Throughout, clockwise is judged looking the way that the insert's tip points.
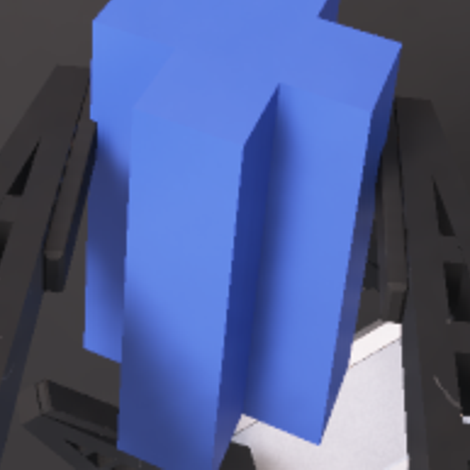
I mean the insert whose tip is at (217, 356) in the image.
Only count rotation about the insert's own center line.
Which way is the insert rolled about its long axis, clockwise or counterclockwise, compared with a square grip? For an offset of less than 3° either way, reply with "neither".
clockwise
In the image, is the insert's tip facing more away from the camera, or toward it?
away
